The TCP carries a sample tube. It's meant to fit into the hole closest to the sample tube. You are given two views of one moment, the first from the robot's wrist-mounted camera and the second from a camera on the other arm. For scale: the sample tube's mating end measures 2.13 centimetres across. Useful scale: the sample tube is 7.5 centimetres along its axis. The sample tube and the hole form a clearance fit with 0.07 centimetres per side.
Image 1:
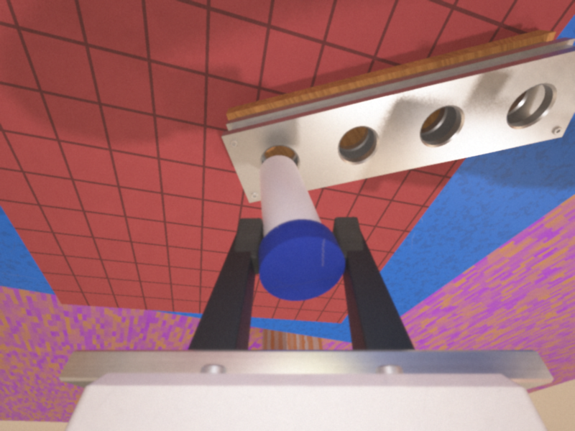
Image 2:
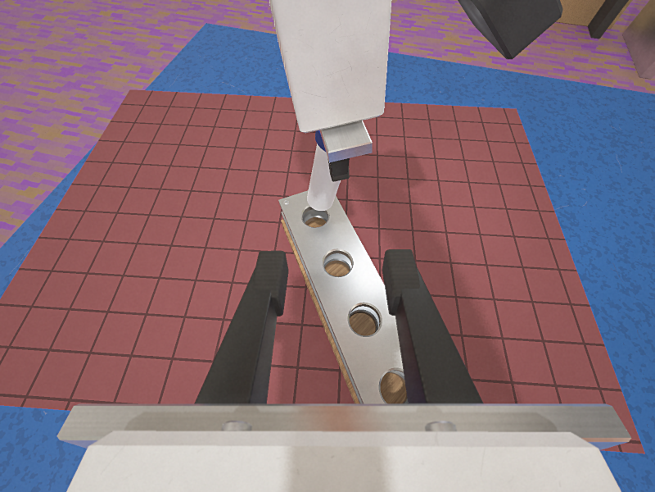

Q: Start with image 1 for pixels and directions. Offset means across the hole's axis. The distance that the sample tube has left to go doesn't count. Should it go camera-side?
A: No.

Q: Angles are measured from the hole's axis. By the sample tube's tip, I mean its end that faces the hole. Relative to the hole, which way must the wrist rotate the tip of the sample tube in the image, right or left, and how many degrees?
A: Right, 5.0 degrees

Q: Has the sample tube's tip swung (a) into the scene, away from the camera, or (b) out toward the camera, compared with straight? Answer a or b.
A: a

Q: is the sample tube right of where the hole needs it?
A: no

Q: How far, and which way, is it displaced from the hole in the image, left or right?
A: 1 mm left
